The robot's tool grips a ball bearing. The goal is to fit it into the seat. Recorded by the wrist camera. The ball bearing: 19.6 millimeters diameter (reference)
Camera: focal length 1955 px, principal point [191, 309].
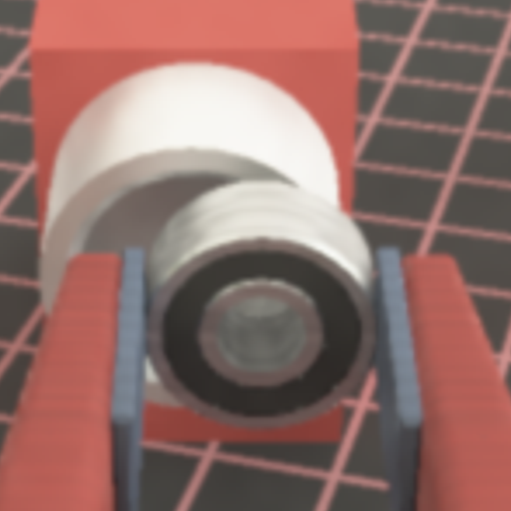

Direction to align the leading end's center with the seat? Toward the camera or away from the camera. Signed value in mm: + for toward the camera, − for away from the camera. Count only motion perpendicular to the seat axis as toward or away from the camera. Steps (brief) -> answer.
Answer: Leading end at [259, 281], seat at [192, 282]
Gap along the axis ≈ 2.6 mm
Pushed straight in, it lands at [259, 265]
Its miss has a component of 16.6 px toward the camera
Scale that way ≈ 9.71 px/mm
Offset = 16.6 / 9.71 = 1.7 mm
=> -1.7
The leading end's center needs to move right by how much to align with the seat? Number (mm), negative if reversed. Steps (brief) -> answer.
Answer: Leading end at [259, 281], seat at [192, 282]
Gap along the axis ≈ 2.6 mm
Pushed straight in, it lands at [259, 265]
Its miss has a component of 66.8 px right
Scale that way ≈ 11.37 px/mm
Offset = 66.8 / 11.37 = 5.9 mm
=> -5.9
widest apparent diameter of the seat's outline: 229 px
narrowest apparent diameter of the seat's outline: 194 px
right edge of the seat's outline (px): [306, 282]
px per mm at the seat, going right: 11.3
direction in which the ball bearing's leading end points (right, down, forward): [0.01, -0.54, 0.84]
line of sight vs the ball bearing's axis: 32°
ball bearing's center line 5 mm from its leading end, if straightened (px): [260, 312]
